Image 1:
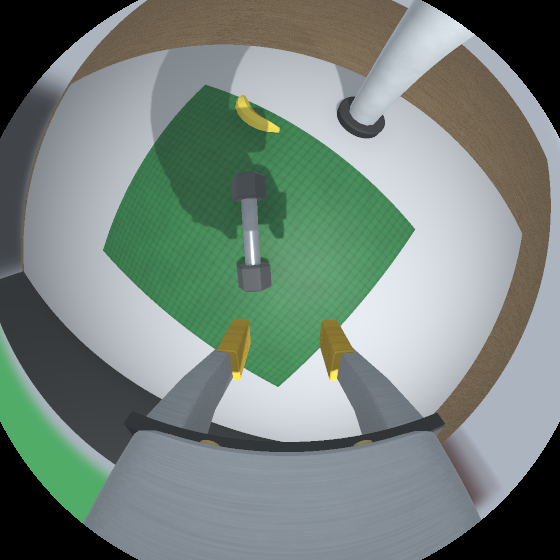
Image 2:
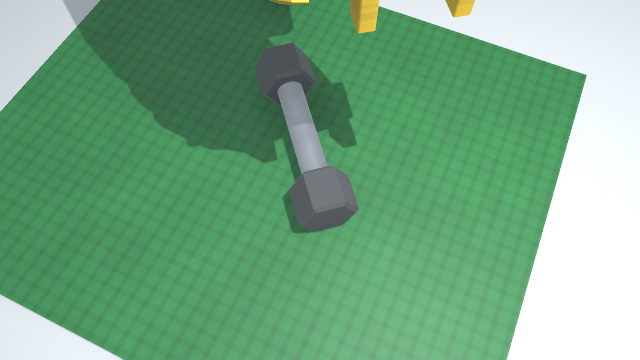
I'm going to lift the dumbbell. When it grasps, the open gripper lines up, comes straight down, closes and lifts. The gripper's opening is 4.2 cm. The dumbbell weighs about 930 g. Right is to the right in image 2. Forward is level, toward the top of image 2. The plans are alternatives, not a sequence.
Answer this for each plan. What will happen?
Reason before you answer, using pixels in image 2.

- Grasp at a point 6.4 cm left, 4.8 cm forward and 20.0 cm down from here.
Open fingertips: [280, 139] and [324, 131]
Their height above the table: 1.8 cm
Way in: clear.
The fingers overlap it by 1.7 cm from their tips.
Width at the pads: 2.4 cm
Once gripped, the pads press on it head-on.
Weight: about 930 g
Center of mass: [303, 132], 0.1 cm horizontally from the middle of where it's gripped
The pads can hold that.
Answer: It's held firmly, and lifts cleanly.

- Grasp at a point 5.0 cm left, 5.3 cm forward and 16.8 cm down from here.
Open fingertips: [294, 115] and [341, 107]
Their height above the table: 5.0 cm
Way in: clear.
Between the pads: nothing. They close 1.5 cm short of it.
Answer: The fingers miss it, and close on air.

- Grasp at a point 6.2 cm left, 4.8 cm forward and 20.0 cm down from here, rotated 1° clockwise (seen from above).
Open fingertips: [282, 139] and [326, 131]
Their height above the table: 1.8 cm
Way in: clear.
The fingers overlap it by 1.7 cm from their tips.
Width at the pads: 2.4 cm
Once gripped, the pads press on it about 5° from head-on.
Weight: about 930 g
Center of mass: [303, 132], 0.1 cm horizontally from the middle of where it's gripped
The pads can hold that.
Answer: It's held firmly, and lifts cleanly.

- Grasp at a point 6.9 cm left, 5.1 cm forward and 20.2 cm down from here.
Open fingertips: [275, 138] and [319, 130]
Their height above the table: 1.6 cm
Way in: clear.
The fingers overlap it by 1.9 cm from their tips.
Width at the pads: 2.4 cm
Once gripped, the pads press on it head-on.
Weight: about 930 g
Center of mass: [303, 132], 0.4 cm horizontally from the middle of where it's gripped
The pads can hold that.
Answer: It's held firmly, and lifts cleanly.

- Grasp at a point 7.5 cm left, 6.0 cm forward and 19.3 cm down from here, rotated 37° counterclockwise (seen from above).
Open fingertips: [275, 135] and [305, 106]
Their height above the table: 2.5 cm
Way in: a finger hits the dumbbell at [299, 95].
Answer: A finger hits the dumbbell on the way in.

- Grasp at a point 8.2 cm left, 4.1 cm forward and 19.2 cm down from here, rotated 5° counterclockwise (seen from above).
Open fingertips: [259, 142] and [304, 131]
Their height above the table: 2.6 cm
Way in: a finger hits the dumbbell at [302, 119].
Answer: A finger hits the dumbbell on the way in.
